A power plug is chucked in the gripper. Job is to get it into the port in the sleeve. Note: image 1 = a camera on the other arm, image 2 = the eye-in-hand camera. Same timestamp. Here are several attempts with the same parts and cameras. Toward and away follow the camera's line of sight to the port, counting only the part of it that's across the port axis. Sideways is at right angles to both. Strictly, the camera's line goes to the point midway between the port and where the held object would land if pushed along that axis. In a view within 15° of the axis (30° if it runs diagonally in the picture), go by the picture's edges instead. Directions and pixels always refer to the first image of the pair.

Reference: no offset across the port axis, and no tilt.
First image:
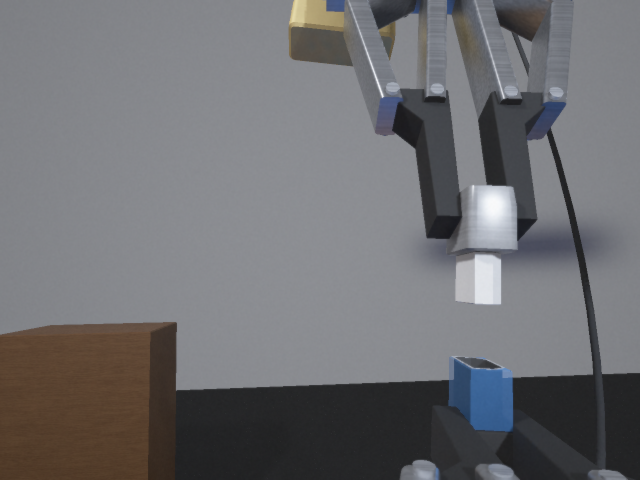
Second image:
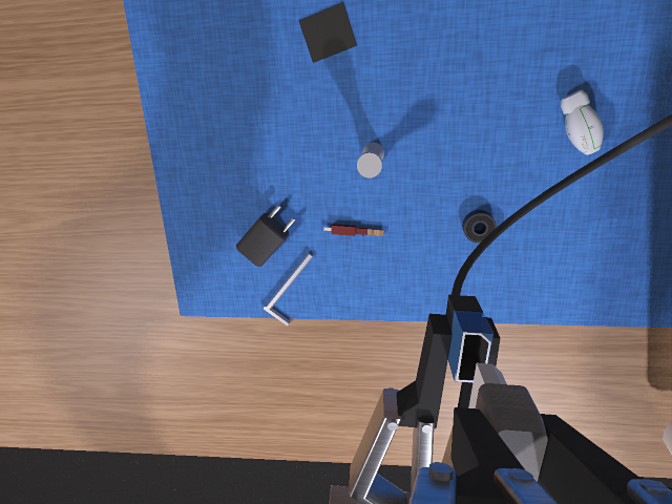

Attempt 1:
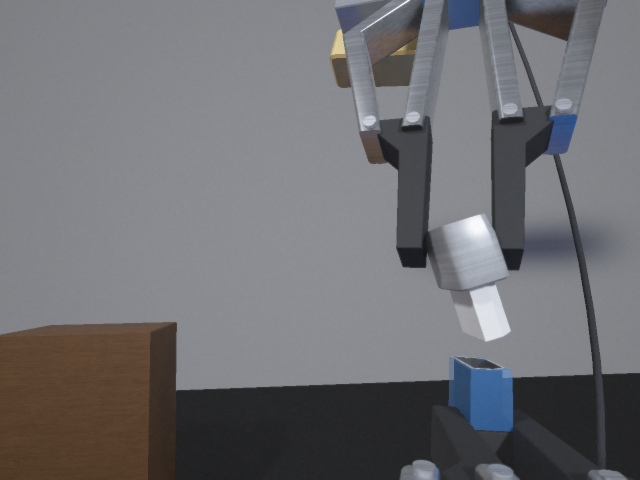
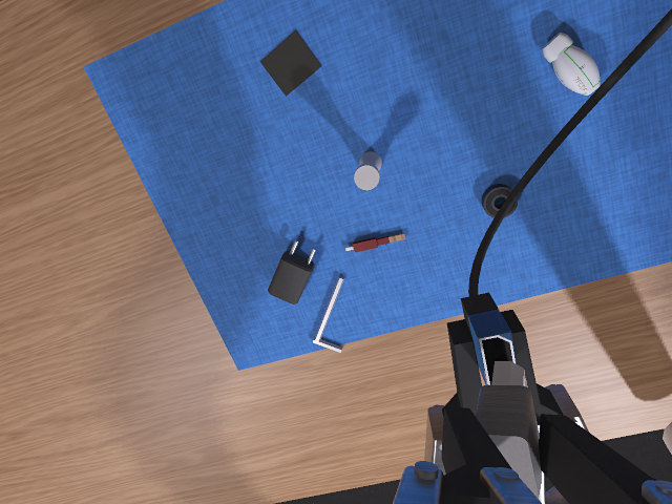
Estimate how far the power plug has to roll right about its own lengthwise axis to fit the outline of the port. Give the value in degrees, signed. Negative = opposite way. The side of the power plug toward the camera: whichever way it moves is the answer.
-1.2
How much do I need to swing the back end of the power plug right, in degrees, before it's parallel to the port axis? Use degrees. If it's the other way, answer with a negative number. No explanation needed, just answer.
17.4
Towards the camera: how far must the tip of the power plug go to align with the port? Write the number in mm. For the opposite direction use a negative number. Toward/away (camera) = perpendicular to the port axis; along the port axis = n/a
-2
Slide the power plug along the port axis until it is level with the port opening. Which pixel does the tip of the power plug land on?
(487, 364)
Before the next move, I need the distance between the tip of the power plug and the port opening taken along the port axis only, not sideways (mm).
9

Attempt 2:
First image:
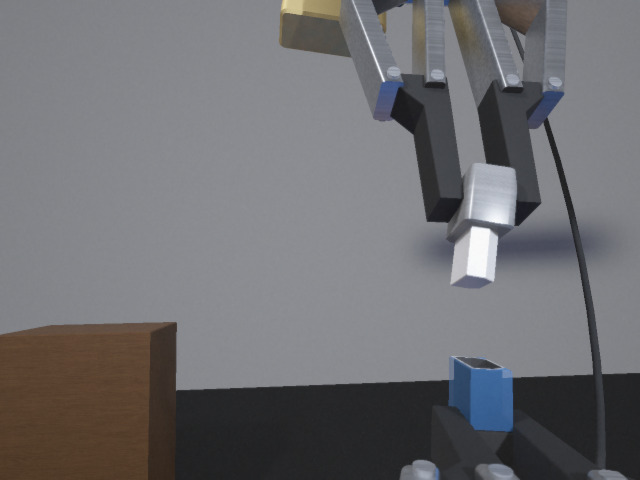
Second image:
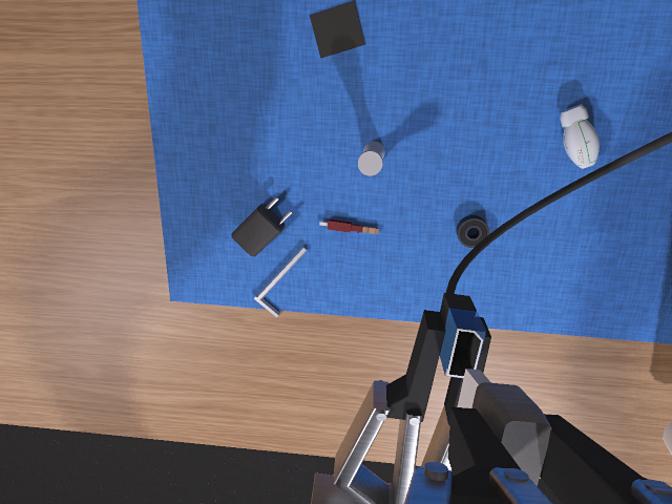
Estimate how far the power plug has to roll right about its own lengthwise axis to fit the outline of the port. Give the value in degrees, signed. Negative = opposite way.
2.1
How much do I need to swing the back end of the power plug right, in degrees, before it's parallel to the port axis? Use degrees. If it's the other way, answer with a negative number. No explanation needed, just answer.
-5.0
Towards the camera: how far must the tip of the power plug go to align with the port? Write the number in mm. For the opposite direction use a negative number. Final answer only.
-2
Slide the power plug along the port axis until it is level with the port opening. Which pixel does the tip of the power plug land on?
(471, 363)
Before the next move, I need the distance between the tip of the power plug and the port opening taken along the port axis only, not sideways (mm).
24
